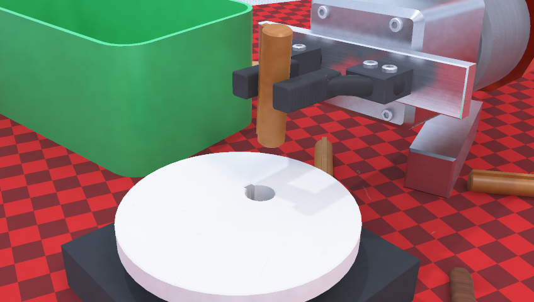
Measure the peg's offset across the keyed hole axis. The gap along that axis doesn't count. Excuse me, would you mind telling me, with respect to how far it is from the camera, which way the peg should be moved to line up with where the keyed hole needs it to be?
Nearer the camera
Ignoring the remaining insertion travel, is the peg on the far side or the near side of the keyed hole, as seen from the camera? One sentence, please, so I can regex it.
It is on the far side.
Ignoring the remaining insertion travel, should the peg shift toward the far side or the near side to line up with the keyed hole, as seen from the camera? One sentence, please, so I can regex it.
It should shift toward the near side.
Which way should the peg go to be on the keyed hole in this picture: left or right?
left
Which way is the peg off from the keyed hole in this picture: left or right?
right
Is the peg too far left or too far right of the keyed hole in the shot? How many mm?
Right, 3.5 mm
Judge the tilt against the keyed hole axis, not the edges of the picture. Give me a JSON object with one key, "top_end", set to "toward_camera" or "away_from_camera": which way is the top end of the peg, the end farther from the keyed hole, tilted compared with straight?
{"top_end": "toward_camera"}
